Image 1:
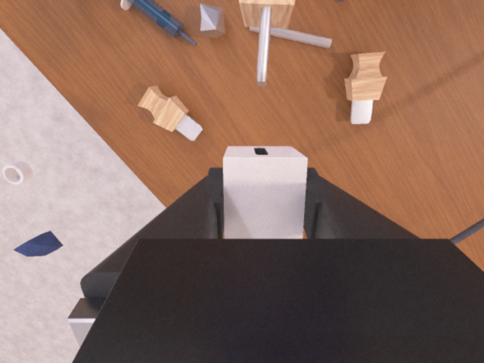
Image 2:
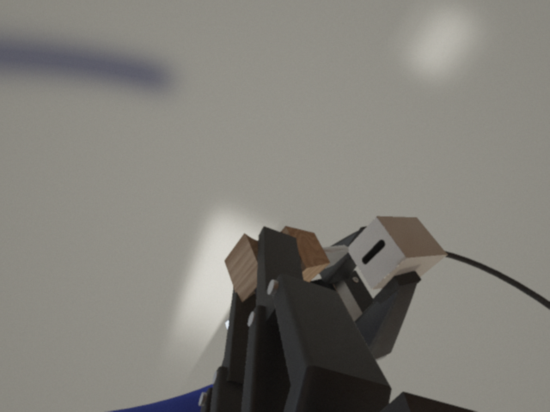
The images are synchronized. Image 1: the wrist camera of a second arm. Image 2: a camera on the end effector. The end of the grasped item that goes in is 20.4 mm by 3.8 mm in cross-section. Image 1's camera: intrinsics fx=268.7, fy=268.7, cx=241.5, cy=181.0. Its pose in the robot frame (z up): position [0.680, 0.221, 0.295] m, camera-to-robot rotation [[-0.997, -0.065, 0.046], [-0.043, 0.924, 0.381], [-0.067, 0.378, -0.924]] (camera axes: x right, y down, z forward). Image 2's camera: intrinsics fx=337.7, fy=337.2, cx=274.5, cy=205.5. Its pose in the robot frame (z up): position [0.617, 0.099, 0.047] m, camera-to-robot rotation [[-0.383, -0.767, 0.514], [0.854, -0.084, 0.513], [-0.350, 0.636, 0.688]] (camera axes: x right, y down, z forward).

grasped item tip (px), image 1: [261, 84]
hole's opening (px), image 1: [260, 151]
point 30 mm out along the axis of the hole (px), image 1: [262, 75]
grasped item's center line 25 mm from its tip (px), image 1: [266, 12]
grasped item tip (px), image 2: [339, 256]
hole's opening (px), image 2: [373, 252]
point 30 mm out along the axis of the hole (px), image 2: [337, 254]
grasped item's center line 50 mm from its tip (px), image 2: [267, 265]
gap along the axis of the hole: 26.6 mm
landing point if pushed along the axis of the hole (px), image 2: [370, 254]
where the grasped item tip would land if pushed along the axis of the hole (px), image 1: [260, 151]
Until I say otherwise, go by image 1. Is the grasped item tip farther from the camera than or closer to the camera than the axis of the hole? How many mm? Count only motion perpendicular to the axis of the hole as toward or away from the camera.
closer, 2.3 mm
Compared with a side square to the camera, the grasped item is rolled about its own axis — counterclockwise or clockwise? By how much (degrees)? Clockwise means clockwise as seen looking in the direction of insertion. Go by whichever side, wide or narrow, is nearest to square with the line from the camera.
clockwise, 1.0 degrees
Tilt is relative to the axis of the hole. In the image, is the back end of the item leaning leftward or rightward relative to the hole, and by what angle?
Rightward, 3.3°
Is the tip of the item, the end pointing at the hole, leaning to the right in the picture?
No
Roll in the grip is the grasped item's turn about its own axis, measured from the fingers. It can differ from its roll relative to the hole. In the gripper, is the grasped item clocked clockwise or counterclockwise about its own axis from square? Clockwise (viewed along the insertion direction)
clockwise
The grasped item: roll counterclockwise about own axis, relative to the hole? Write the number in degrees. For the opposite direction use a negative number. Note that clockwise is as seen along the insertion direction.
-4.6
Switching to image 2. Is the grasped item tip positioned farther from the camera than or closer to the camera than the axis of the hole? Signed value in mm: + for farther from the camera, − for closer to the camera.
+2.1
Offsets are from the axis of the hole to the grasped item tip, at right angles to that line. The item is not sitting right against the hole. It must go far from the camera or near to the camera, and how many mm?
Near to the camera, by 2.1 mm.
